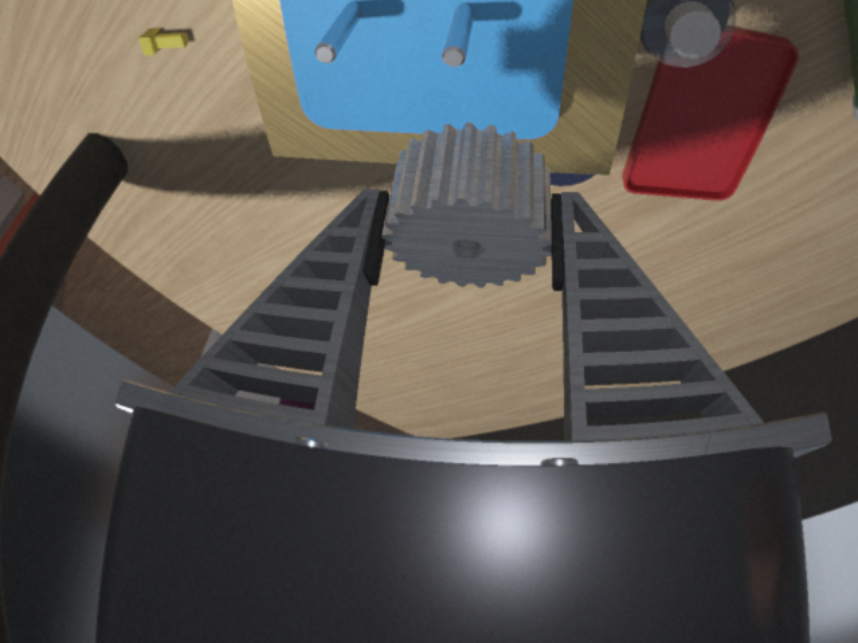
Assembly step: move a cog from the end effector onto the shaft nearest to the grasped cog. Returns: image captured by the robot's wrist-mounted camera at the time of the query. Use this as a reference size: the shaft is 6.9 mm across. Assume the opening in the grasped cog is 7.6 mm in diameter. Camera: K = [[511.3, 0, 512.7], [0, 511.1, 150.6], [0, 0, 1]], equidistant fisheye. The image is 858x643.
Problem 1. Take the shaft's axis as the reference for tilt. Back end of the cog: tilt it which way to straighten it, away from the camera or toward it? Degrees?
Toward the camera, 8°
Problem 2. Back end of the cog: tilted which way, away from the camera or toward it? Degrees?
Away from the camera, 8°
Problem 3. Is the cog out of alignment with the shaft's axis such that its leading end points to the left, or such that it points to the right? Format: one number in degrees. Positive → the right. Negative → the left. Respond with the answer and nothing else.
-2
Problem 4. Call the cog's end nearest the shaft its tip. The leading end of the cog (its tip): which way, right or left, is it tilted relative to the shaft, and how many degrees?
Left, 2°
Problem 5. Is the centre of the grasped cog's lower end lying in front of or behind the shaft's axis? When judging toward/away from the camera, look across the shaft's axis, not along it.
Behind
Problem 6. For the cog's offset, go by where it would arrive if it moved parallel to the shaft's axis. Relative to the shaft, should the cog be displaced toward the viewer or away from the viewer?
Toward the viewer
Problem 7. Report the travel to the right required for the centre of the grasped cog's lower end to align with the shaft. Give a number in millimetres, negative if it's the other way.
-10.2
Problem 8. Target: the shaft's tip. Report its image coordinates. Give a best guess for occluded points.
[453, 58]
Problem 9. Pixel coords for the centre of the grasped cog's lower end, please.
[473, 177]
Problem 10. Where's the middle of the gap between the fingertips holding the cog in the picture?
[469, 199]
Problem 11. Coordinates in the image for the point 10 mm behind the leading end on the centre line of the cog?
[469, 212]
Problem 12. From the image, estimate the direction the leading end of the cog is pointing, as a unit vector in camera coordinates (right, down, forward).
[0.02, -0.74, 0.67]
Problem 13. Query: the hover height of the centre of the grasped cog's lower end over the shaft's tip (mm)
40.2
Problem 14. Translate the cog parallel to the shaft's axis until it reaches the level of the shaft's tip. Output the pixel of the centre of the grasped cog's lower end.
[484, 83]
